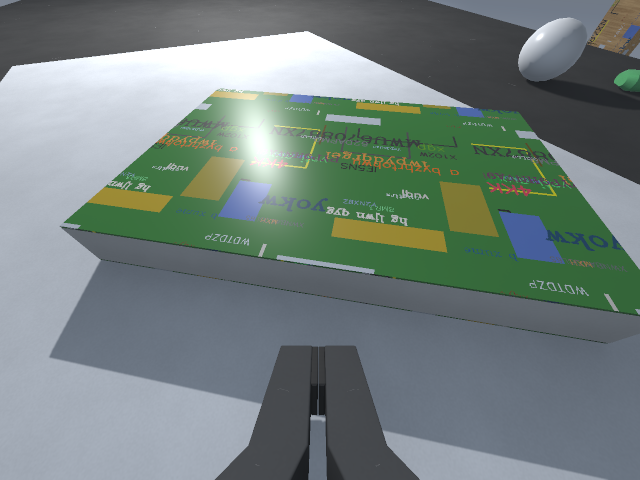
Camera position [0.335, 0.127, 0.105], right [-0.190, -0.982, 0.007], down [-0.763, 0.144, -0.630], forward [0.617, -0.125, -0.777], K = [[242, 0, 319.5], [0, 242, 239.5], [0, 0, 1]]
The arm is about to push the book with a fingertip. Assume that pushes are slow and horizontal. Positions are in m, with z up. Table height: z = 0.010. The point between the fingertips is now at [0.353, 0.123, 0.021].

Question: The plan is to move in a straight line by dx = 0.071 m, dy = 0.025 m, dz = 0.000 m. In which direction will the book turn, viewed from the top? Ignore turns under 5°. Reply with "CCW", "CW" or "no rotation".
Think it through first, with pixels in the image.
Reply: The push goes from [318, 359] to [240, 214].
In the image, it goes mostly up.
The center of mass is at [346, 172].
The push's line passes left of the center of mass.
Pushing up, left of the center of mass, turns it clockwise.
Answer: CW

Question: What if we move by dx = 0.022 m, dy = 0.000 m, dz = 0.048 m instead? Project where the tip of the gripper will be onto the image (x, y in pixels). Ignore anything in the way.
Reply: [300, 200]

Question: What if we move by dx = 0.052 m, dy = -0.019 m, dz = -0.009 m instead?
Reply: [337, 243]
